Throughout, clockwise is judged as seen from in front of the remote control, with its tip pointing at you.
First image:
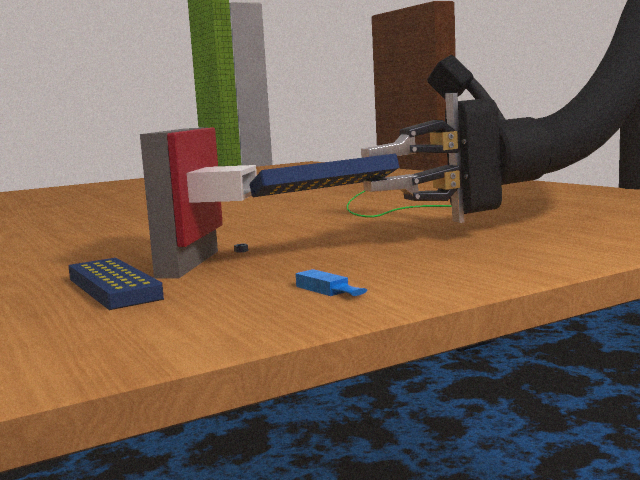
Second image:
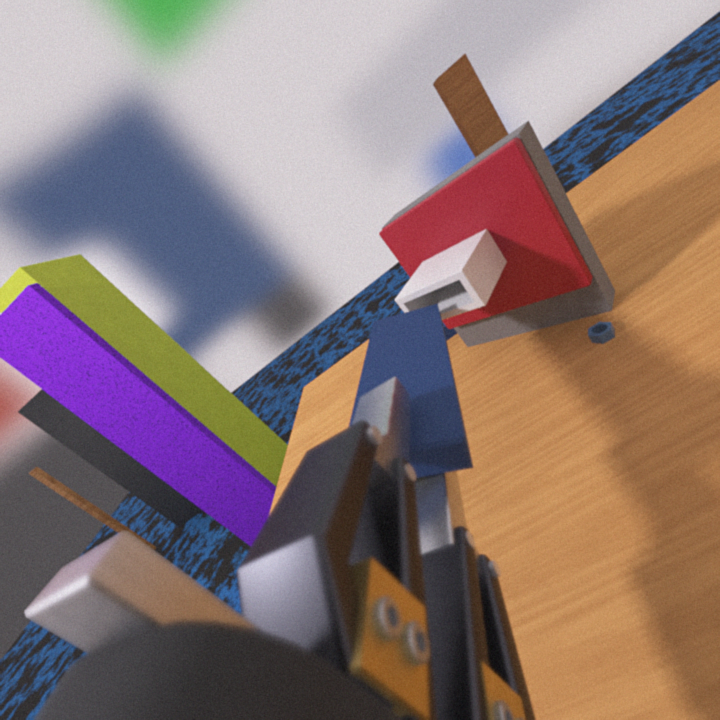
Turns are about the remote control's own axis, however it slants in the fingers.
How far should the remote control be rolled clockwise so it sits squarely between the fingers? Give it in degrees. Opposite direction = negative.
19
